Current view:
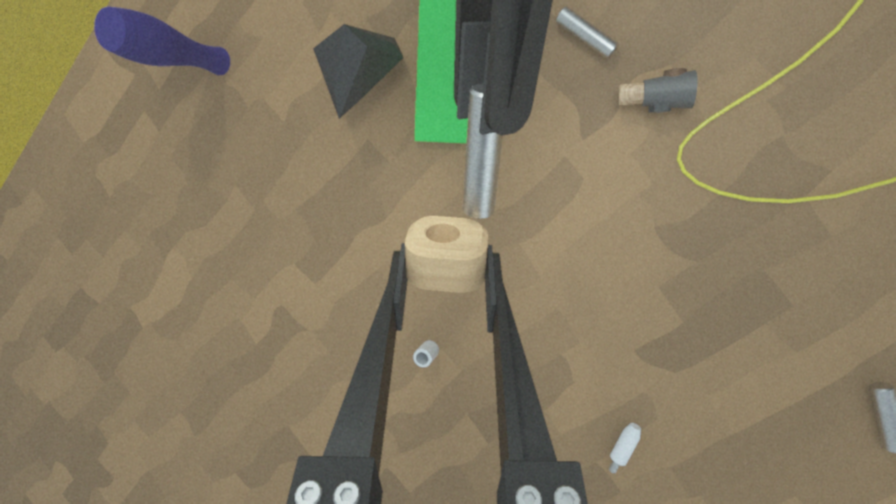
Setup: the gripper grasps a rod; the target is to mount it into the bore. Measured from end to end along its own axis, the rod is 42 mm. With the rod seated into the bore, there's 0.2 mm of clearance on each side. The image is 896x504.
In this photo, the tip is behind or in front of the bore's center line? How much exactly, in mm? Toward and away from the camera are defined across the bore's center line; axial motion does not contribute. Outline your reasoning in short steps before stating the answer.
Tip at [478, 211], bore at [443, 231]
Gap along the axis ≈ 3.2 mm
Pushed straight in, it lands at [477, 218]
Its miss has a component of 14.4 px away from the viewer
Scale that way ≈ 1.63 px/mm
Offset = 14.4 / 1.63 = 8.8 mm
Answer: 8.8 mm behind
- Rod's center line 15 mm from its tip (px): [481, 172]
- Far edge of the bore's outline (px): [444, 222]
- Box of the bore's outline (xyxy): [425, 222, 460, 241]
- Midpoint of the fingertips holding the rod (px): [489, 123]
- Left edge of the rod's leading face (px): [464, 210]
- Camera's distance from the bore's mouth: 15.1 cm
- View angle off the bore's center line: 55 degrees
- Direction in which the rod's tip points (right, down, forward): [-0.04, 0.78, 0.62]
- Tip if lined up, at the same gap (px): [443, 223]
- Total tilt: 1 degree
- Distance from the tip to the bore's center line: 14.7 mm
